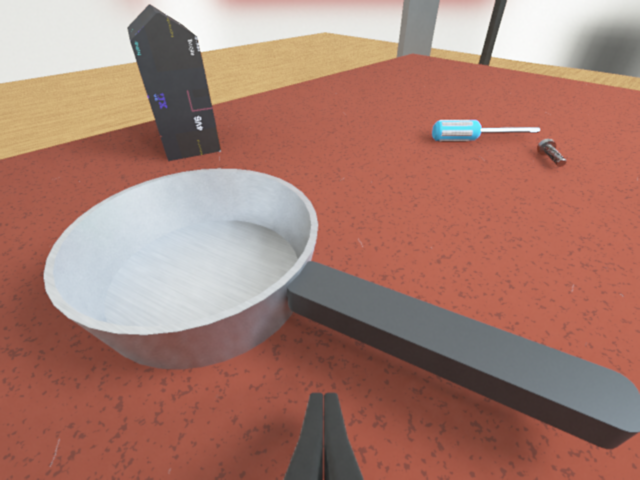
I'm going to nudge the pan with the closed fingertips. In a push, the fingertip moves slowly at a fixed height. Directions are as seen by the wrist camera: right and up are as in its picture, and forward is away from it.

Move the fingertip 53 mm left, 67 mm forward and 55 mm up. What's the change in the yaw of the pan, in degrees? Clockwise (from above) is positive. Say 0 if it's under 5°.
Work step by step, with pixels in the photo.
The push goes from (323, 412) to (231, 259).
In the photo, it goes mostly up.
The center of mass is at (218, 268).
The push's line passes right of the center of mass.
Pushing up, right of the center of mass, turns it counterclockwise.
Answer: -12

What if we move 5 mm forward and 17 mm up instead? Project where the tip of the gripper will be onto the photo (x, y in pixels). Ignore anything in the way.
(323, 363)

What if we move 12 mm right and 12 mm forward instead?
(351, 397)
